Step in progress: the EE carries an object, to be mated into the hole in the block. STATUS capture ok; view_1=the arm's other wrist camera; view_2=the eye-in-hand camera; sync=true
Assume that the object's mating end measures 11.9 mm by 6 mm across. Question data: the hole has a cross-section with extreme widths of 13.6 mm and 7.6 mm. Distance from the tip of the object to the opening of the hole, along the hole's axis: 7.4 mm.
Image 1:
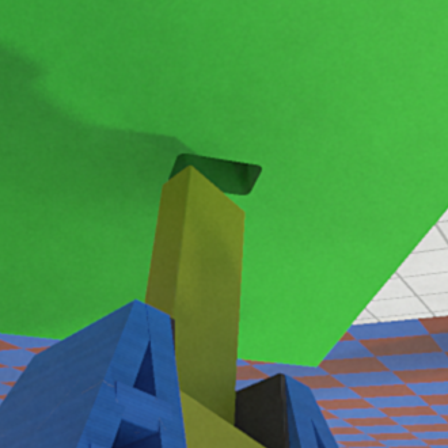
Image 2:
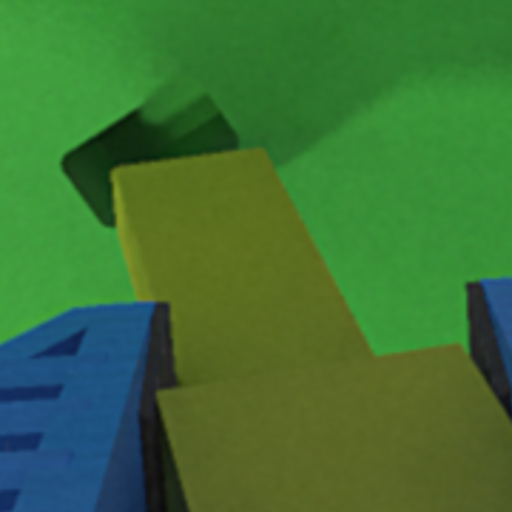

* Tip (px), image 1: x=204, y=199
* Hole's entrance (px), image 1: x=214, y=175
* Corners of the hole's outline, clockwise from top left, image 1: x=178, y=152, x=264, y=165, x=248, y=196, x=166, y=184
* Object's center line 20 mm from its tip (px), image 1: x=193, y=299
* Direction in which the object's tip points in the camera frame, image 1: [0.09, -0.73, 0.68]
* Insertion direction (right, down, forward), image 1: [-0.03, -0.84, 0.54]
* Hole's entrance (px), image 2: x=149, y=153
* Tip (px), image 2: x=191, y=193
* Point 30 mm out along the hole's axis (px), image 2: x=116, y=312
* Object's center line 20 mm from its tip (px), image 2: x=239, y=309
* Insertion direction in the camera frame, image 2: [0.00, -0.22, 0.98]
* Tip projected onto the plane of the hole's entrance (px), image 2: x=196, y=160
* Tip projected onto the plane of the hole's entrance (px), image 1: x=201, y=161
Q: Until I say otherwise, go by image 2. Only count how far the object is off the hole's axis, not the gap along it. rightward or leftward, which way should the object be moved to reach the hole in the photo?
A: leftward
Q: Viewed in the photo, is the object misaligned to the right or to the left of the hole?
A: Right
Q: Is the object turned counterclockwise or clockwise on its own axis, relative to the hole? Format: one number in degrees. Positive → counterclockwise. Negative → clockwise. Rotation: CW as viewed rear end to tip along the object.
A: -30
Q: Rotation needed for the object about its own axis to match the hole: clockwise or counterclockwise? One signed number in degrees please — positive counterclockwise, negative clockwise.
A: +30
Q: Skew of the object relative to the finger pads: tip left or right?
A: Left
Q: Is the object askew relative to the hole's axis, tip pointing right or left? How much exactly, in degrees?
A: Left, 12 deg
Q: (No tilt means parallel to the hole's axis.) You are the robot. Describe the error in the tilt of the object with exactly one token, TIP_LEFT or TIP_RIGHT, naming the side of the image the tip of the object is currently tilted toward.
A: TIP_LEFT
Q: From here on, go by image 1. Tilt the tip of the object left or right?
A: Left
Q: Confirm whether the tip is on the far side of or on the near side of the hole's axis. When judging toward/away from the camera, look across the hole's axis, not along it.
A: Near side
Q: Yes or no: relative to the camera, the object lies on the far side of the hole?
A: No
